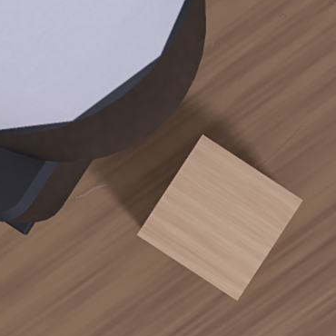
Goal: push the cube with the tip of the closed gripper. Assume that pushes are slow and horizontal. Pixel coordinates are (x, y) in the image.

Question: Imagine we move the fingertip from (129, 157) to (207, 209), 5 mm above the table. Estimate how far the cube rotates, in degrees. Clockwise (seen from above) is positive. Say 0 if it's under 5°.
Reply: 0
